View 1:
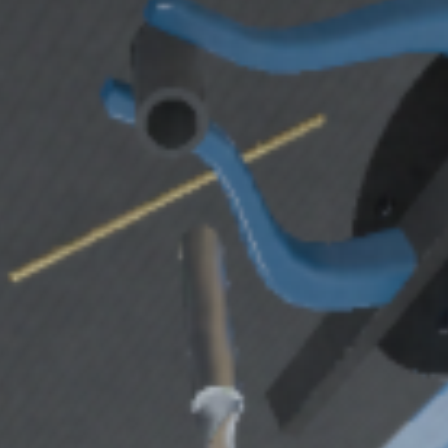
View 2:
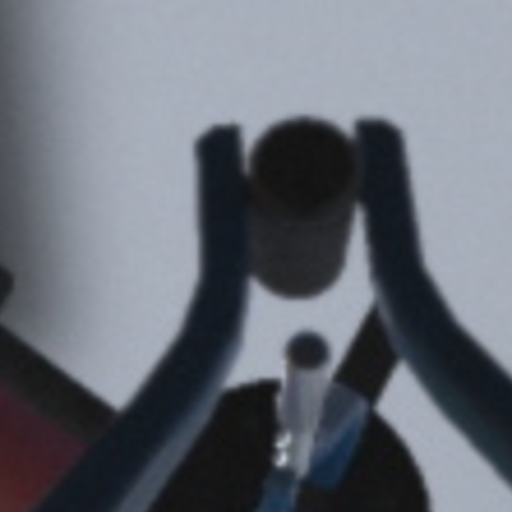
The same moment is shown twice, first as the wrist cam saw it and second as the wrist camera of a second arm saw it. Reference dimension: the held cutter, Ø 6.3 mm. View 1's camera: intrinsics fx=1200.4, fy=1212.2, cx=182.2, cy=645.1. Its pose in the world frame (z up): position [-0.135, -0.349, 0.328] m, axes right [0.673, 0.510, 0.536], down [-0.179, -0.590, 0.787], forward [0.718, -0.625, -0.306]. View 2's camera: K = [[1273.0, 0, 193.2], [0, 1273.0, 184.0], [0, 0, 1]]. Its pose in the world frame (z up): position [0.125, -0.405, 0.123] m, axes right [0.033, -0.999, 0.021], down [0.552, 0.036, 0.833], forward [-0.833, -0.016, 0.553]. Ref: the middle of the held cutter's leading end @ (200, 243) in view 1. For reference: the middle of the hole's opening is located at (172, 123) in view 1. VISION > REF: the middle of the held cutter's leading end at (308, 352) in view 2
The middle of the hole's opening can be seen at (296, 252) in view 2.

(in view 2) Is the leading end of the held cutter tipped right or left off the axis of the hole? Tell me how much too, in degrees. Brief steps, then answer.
Leading end at (308, 352)
50 mm back along its center line: (296, 433)
If it were straight, that would be at (294, 435)
The difference has a component of 1.2 px right
At about 6.09 px/mm, that's 1.2 / 6.09 = 0.2 mm
Its rear end leans asin(0.2 / 50) = 0° that way
So: 0°
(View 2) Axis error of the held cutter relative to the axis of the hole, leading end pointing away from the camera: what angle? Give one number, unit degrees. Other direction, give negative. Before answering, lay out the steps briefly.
Leading end at (308, 352)
50 mm back along its center line: (296, 433)
If it were straight, that would be at (294, 435)
The difference has a component of 2.3 px away from the camera
At about 6.02 px/mm, that's 2.3 / 6.02 = 0.4 mm
Its rear end leans asin(0.4 / 50) = 0° that way
So: 0
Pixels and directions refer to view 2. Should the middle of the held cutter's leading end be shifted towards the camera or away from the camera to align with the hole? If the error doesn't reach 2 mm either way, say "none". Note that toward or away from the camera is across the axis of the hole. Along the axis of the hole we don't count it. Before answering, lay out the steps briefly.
View 2: leading end at (308, 352), hole at (296, 252)
View 1: leading end at (200, 243), hole at (172, 123)
Let g be the gap along the axis, d the offset away from view 2's camera, and s the offset to the right in view 2
s ≈ 3.0 mm
In view 2 it looks 12.6 mm out along the axis: 0.35 g - 0.94 d + 0.03 s = 12.6
In view 1 it looks 2.1 mm across the axis (right is positive): -0.9 d - 0.43 s = 2.1
Solving: g = 25.6 mm, d = -3.8 mm
So: away
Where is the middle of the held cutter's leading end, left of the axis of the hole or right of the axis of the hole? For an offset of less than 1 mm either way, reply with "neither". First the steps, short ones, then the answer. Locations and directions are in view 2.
Leading end at (308, 352), hole at (296, 252)
Gap along the axis ≈ 25.8 mm
Pushed straight in, it lands at (319, 288)
Its miss has a component of 27.6 px right
Scale that way ≈ 9.05 px/mm
Offset = 27.6 / 9.05 = 3.0 mm
So: right
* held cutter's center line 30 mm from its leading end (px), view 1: (214, 379)
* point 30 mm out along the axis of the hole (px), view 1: (184, 235)
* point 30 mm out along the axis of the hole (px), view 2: (287, 330)
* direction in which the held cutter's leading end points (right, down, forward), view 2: [-0.04, -0.39, -0.92]
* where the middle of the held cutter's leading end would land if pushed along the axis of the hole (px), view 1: (188, 148)
